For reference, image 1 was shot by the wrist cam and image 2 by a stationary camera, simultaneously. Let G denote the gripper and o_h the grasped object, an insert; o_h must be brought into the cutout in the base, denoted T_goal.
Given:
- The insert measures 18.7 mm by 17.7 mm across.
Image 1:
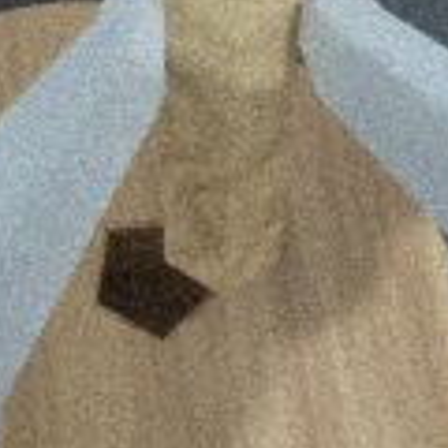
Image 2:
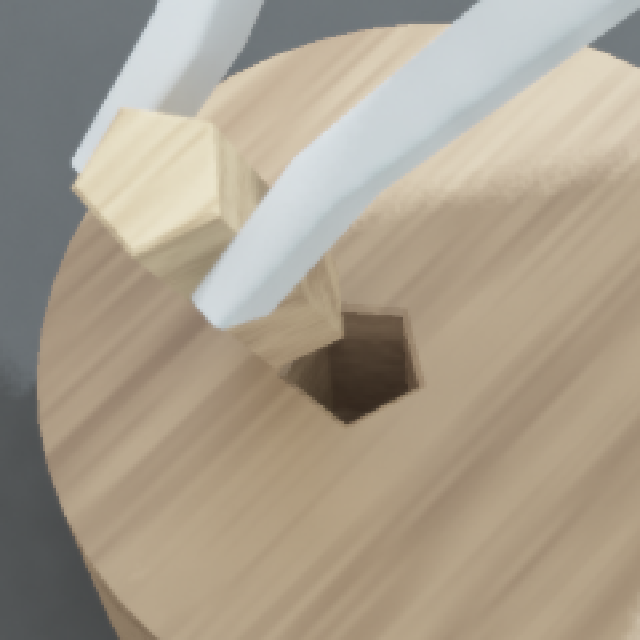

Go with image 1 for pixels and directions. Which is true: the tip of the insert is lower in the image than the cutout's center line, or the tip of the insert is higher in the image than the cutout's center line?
Higher

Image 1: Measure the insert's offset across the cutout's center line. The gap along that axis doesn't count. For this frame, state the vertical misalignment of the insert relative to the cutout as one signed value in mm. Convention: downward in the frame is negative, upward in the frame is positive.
+3.5 mm

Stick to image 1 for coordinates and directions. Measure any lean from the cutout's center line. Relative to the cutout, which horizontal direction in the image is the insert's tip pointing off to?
Right

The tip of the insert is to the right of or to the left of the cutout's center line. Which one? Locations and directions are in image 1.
Right

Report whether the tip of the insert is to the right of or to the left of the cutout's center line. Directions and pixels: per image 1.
Right

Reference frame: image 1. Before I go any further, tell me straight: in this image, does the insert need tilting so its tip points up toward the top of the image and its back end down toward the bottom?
Yes

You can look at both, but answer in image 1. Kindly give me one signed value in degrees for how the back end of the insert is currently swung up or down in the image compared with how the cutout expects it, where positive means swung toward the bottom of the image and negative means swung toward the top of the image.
-17°

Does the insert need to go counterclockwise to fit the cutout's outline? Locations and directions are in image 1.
Yes

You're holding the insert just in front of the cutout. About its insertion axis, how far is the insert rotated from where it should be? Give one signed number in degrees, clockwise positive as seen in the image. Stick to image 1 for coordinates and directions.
+8°
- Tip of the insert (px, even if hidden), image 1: (219, 245)
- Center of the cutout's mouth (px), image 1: (153, 275)
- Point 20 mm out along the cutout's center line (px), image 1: (171, 246)
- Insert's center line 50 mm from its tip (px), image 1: (228, 57)
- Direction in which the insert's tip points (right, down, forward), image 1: [0.06, 0.64, 0.76]
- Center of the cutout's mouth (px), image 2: (354, 359)
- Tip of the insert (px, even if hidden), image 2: (290, 307)
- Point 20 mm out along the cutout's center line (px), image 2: (346, 296)
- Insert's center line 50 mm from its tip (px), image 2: (208, 231)
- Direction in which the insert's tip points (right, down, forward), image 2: [0.13, 0.16, 0.98]
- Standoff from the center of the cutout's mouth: 7.1 mm
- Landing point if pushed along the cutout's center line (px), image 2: (294, 329)
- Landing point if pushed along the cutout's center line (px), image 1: (212, 256)

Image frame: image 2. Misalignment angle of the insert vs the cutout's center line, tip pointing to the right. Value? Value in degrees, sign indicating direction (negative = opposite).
10

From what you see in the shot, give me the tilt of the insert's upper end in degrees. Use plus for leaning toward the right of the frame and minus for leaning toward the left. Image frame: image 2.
-10°
